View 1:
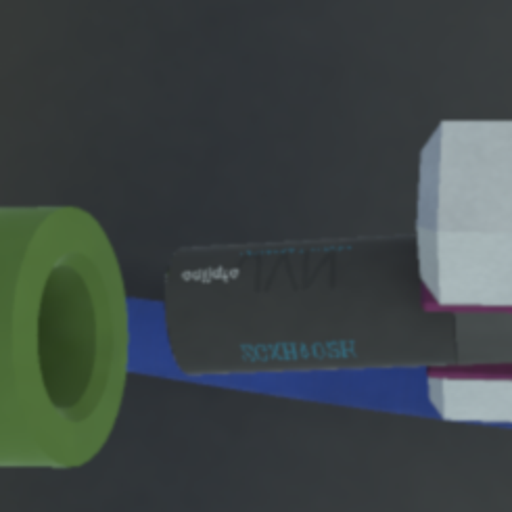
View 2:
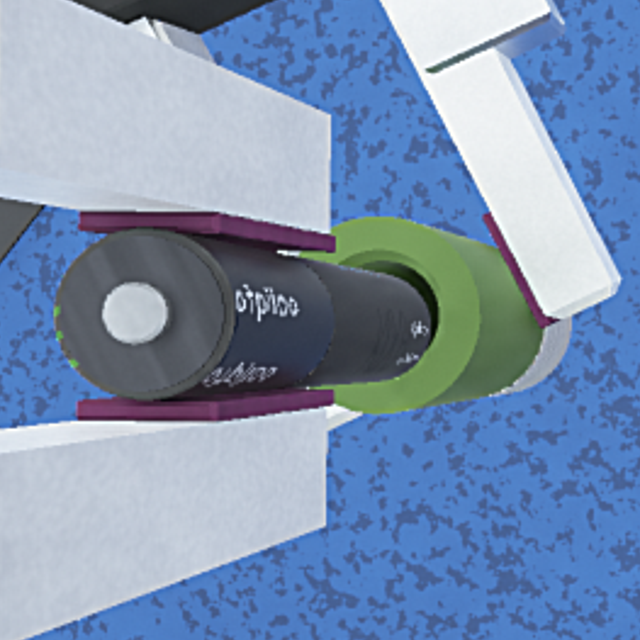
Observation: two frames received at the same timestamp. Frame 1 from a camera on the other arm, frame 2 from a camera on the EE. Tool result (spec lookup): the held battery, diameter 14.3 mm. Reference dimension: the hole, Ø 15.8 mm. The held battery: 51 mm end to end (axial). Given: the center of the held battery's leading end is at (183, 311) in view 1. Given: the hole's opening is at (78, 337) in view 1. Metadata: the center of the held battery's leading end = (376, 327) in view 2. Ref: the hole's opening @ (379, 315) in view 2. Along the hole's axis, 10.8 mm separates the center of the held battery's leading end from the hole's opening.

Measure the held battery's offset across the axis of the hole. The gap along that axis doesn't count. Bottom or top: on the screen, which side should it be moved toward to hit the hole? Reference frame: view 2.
top
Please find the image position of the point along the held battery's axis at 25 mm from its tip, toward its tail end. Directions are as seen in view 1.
(405, 301)
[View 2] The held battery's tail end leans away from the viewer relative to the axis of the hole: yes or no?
No
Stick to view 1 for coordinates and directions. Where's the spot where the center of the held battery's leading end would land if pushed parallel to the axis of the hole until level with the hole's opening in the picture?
(92, 312)
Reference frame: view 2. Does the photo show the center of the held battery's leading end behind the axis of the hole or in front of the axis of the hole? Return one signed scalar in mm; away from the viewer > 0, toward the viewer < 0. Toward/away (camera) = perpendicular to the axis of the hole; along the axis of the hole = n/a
-4.2
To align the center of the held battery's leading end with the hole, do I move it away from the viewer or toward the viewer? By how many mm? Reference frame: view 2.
Away, 4.2 mm
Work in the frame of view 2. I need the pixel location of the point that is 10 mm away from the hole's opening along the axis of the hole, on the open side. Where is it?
(347, 313)
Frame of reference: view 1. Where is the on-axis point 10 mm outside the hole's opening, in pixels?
(166, 336)
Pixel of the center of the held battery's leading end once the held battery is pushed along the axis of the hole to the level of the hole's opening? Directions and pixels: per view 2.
(408, 328)
